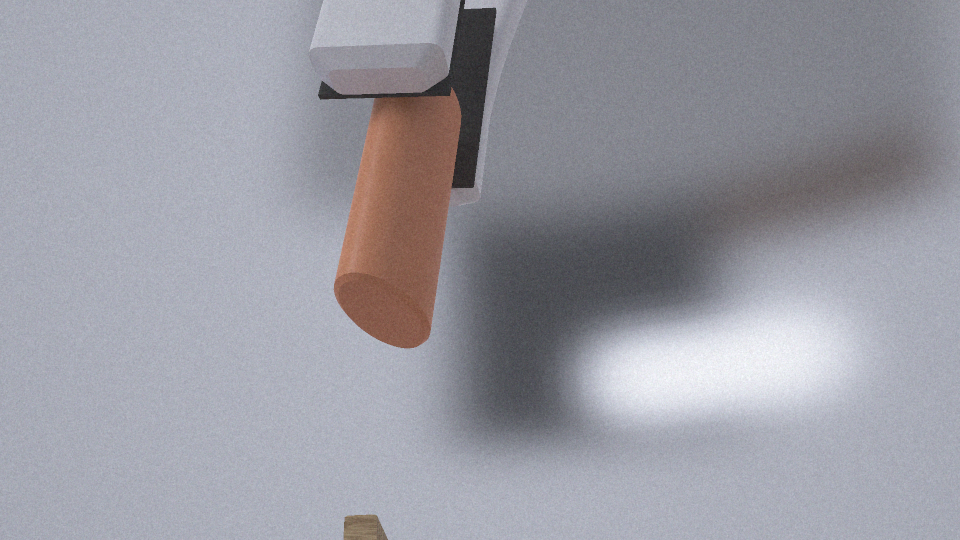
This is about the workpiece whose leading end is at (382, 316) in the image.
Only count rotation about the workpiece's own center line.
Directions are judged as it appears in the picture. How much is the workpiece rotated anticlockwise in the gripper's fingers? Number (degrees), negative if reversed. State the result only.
+9

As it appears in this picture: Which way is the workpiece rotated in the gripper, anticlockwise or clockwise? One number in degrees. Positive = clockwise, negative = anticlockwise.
-9
